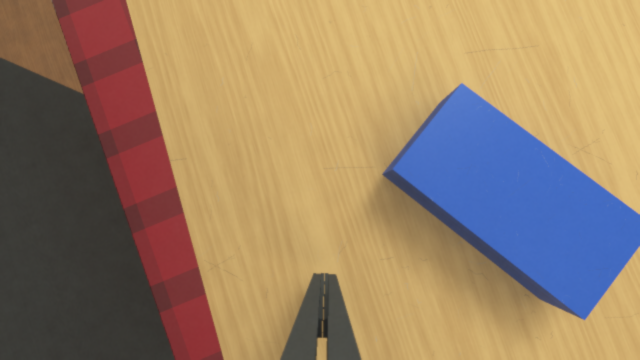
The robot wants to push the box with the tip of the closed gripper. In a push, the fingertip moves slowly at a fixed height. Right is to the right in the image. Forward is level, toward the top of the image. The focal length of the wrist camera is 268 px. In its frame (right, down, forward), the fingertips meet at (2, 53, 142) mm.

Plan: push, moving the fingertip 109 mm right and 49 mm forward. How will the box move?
It slides along with almost no turn.
